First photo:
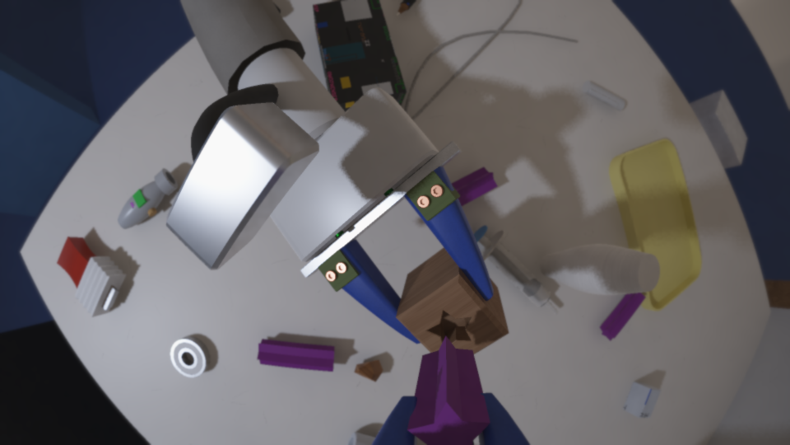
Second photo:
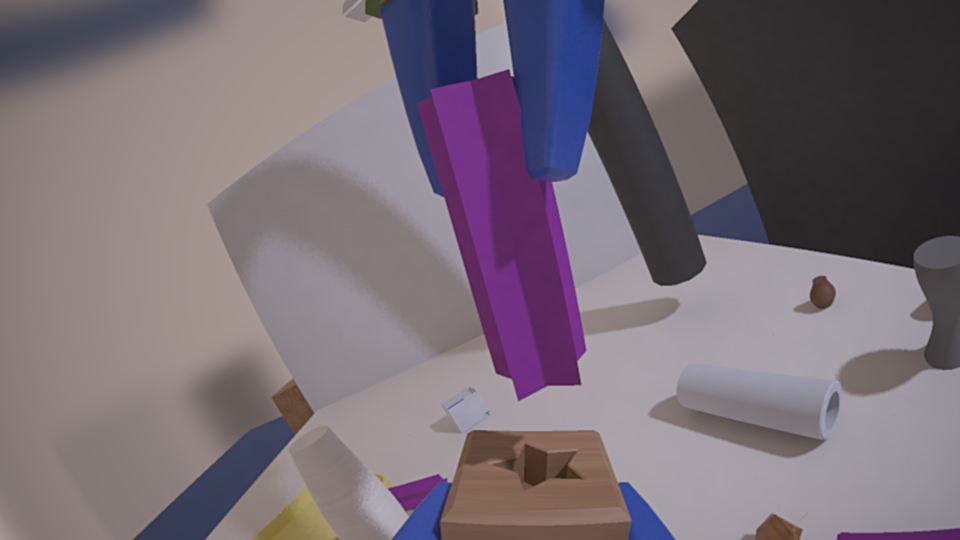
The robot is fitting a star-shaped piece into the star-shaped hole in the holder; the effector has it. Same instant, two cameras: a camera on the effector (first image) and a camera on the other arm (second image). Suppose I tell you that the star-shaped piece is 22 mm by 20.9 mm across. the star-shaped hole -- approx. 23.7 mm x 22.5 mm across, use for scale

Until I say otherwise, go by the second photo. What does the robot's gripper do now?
Swing the star-shaped piece's back end 12° right and 15° to the far side, pivoting on its tip. Turn it 14° counterclockwise, as seen from its back end. Move the star-shaped piece 2 mm to the far side. Then push it straight in.
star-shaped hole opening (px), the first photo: (451, 330)
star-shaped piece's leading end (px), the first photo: (448, 360)
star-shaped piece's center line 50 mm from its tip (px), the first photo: (449, 416)
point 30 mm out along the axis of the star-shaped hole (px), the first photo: (450, 369)
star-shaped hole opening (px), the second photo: (540, 463)
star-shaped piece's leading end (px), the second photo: (543, 370)
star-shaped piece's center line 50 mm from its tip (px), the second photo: (487, 146)
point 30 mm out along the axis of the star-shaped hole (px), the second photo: (543, 350)
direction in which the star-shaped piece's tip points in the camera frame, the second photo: [0.26, 0.92, 0.29]
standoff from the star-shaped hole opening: 26 mm
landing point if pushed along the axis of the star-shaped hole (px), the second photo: (540, 468)
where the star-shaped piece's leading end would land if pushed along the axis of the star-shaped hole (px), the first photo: (449, 327)
